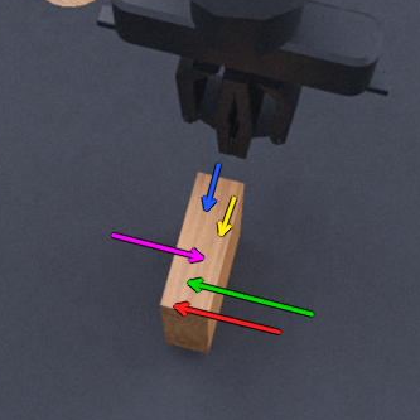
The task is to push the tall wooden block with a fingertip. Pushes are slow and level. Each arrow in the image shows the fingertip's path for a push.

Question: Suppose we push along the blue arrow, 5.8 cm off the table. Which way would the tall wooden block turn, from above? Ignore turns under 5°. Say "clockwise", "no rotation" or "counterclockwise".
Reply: no rotation
